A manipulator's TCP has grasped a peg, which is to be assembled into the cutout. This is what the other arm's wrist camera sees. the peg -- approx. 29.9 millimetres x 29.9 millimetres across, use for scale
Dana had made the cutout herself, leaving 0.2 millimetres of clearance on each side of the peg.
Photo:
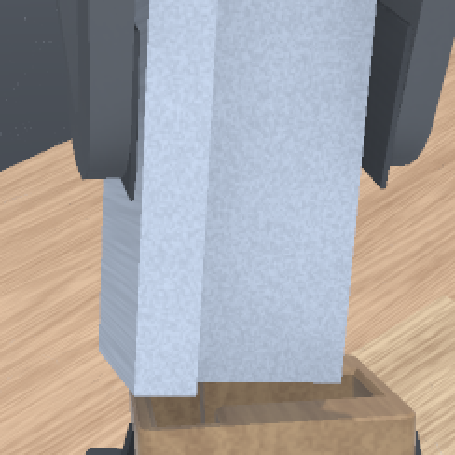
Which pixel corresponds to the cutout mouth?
[258, 388]
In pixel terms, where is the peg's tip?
[221, 371]
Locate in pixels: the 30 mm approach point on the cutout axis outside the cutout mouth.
[254, 165]
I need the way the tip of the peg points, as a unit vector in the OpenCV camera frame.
[-0.05, 0.96, 0.28]
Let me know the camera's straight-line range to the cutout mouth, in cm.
14.9 cm
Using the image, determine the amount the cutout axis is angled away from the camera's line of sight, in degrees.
75
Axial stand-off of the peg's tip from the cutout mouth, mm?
3 mm
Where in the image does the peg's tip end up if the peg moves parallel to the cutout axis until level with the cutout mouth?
[221, 388]
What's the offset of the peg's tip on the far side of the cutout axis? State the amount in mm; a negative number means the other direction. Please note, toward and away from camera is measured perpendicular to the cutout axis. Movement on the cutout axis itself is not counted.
0
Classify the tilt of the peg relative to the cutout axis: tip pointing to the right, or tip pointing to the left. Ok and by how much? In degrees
5 degrees left
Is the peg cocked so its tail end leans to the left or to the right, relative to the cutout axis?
Right
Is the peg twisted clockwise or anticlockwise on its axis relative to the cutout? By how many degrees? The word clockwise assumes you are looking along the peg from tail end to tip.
8 degrees anticlockwise
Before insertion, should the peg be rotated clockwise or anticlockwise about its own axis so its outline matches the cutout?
Clockwise
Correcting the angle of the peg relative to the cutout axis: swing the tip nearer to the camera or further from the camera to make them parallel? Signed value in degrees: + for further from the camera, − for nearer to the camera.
+2
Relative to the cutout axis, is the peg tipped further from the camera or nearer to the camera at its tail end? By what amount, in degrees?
2 degrees further
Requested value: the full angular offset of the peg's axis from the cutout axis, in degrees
6
